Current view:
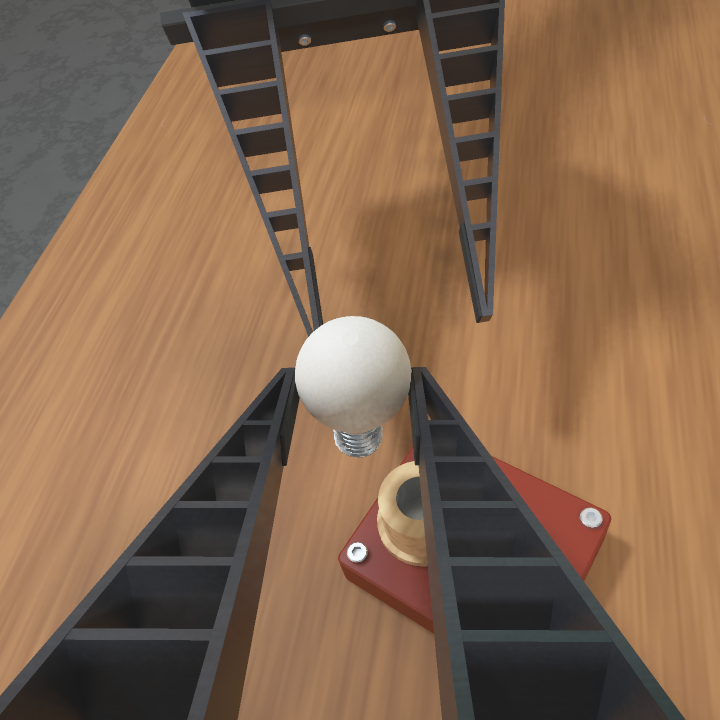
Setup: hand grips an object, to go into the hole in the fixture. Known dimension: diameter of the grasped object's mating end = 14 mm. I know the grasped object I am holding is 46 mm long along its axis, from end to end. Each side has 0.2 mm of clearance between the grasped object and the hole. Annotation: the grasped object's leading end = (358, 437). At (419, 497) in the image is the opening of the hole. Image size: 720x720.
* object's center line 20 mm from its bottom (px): (355, 399)
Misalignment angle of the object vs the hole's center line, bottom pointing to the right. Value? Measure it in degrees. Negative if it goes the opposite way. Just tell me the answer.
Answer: -5
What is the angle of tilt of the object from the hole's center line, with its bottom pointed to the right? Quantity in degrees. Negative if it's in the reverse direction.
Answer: -5
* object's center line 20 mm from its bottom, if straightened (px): (348, 399)
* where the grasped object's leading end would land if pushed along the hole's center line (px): (368, 475)
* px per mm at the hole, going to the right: 3.3
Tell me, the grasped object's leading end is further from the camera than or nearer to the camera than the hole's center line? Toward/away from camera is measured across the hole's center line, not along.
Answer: further
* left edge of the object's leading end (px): (335, 441)
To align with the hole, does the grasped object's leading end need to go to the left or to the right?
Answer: right
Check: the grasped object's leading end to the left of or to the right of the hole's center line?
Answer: left
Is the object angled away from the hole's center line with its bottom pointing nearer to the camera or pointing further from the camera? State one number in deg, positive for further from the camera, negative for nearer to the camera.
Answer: 1
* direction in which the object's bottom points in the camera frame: [0.04, 0.60, 0.80]
